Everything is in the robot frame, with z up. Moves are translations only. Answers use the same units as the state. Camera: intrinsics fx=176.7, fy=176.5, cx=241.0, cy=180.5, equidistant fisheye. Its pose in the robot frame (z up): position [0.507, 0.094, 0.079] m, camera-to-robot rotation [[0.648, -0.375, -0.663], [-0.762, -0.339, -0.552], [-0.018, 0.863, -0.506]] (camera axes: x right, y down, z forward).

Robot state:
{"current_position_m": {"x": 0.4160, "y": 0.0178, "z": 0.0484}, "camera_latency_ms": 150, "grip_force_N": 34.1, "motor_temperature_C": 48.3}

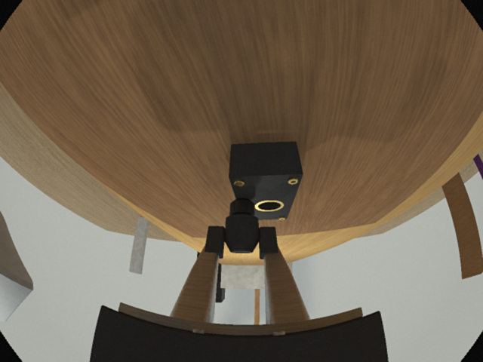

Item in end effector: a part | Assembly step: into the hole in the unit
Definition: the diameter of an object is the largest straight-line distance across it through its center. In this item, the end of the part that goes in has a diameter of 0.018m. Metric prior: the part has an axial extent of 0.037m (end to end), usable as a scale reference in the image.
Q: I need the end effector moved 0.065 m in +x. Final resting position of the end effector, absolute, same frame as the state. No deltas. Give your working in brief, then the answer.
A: Now at {"x": 0.4160, "y": 0.0178, "z": 0.0484}
Move by {"x": 0.0650, "y": 0.0000, "z": 0.0000}
x: 0.4160 + 0.0650 = 0.4810
y: 0.0178 + 0.0000 = 0.0178
z: 0.0484 + 0.0000 = 0.0484
So: {"x": 0.4810, "y": 0.0178, "z": 0.0484}
